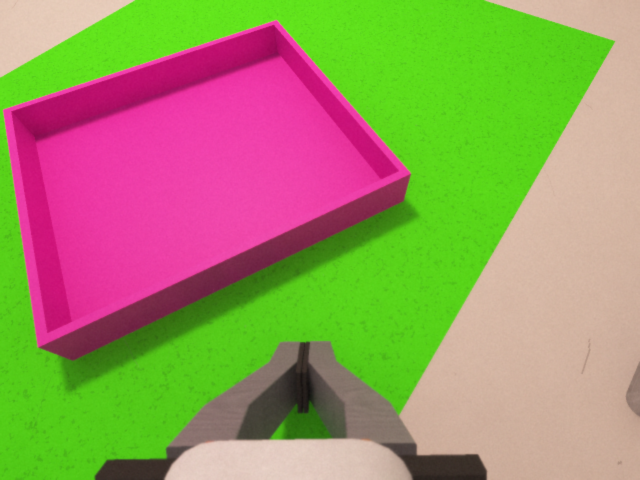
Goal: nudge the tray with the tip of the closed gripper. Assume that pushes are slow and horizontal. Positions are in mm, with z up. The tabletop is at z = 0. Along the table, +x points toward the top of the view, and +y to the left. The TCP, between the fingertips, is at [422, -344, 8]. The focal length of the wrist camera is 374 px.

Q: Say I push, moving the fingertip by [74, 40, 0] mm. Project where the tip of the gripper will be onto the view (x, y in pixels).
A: [228, 209]

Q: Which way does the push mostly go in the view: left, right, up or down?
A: up

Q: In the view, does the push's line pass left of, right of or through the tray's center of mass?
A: Through it

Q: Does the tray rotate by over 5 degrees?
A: No

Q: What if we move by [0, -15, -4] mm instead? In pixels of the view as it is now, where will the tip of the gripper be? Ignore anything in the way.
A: [342, 361]

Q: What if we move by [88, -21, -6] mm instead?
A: [348, 192]
